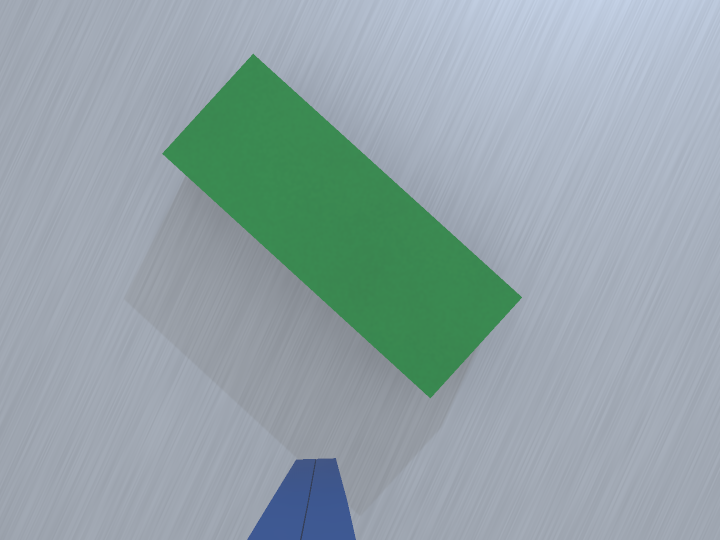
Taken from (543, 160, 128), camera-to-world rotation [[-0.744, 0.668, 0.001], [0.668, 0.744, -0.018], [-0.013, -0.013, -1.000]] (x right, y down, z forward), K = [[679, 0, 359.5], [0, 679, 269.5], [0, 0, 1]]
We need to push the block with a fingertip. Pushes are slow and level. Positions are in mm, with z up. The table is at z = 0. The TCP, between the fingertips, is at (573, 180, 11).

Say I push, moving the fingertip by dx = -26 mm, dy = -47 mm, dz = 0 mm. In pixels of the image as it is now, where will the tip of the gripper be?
(249, 175)

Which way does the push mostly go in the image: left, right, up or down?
up

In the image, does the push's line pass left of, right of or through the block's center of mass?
Left of it

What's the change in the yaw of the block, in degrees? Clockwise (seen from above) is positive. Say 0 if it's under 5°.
19

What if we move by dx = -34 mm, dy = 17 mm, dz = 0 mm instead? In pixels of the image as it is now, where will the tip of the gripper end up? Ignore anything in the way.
(530, 420)

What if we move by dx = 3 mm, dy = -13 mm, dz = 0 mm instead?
(257, 435)

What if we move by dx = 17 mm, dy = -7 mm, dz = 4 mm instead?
(212, 524)

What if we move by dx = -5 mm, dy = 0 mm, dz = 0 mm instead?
(338, 461)
